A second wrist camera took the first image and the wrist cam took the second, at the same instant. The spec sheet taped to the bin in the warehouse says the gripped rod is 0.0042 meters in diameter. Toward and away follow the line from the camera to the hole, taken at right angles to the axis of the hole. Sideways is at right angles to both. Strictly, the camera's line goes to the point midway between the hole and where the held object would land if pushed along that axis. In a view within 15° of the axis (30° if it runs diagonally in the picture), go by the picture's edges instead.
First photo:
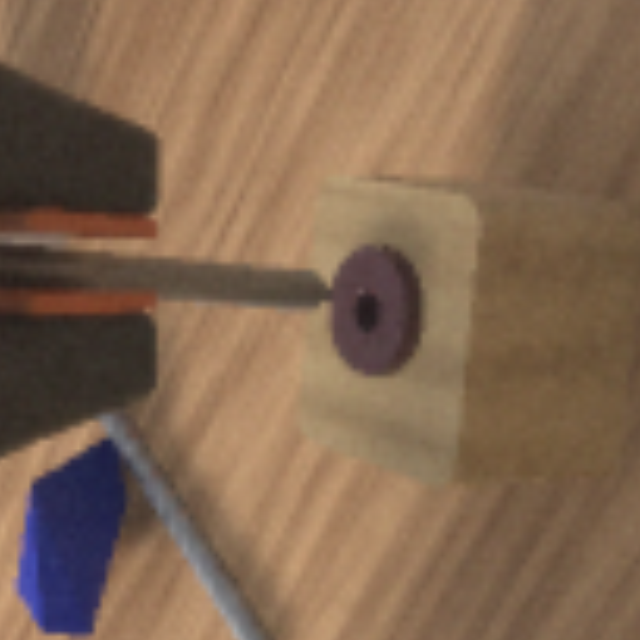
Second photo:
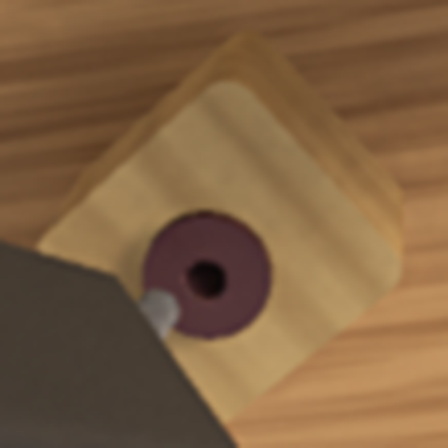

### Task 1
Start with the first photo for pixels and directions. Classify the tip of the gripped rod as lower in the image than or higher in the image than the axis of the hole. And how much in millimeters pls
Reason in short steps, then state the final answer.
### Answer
Tip at (328, 292), hole at (366, 310)
Gap along the axis ≈ 7.0 mm
Pushed straight in, it lands at (382, 293)
Its miss has a component of 17.7 px up in the image
Scale that way ≈ 9.39 px/mm
Offset = 17.7 / 9.39 = 1.9 mm
Answer: higher, 1.9 mm

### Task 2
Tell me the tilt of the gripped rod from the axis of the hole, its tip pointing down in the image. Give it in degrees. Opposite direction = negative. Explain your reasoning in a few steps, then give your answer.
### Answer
Tip at (328, 292)
30 mm back along its center line: (93, 272)
If it were straight, that would be at (75, 290)
The difference has a component of 17.3 px up in the image
At about 10.36 px/mm, that's 17.3 / 10.36 = 1.7 mm
Its tail end leans asin(1.7 / 30) = 3° that way, so its tip points down in the image
Answer: 3

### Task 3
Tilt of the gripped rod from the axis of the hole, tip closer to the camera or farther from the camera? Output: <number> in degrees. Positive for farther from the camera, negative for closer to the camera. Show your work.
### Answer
If it were straight, the gripped rod would be seen about 55° from end-on
It's seen about 49° from end-on
Its tail end leans 55 - 49 = 6° closer to the camera, so its tip points farther from the camera
Answer: 6

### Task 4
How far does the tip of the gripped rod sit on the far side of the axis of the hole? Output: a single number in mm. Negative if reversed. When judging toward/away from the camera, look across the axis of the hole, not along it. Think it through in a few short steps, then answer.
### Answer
The first photo: tip at (328, 292), hole at (366, 310)
The second photo: tip at (164, 300), hole at (206, 280)
Let g be the gap along the axis, d the offset away from the first photo's camera, and s the offset downward in the first photo
s ≈ -1.9 mm
In the first photo it looks 3.9 mm out along the axis: 0.8 g + 0.59 d = 3.9
In the second photo it looks -3.3 mm across the axis (right is positive): 0.93 d + 0.36 s = -3.3
Solving: g = 6.9 mm, d = -2.8 mm
Answer: -2.8
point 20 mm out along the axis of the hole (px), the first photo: (207, 310)
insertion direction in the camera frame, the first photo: [0.87, 0.01, 0.50]
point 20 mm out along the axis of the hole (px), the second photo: (180, 356)
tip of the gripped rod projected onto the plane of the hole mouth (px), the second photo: (174, 276)
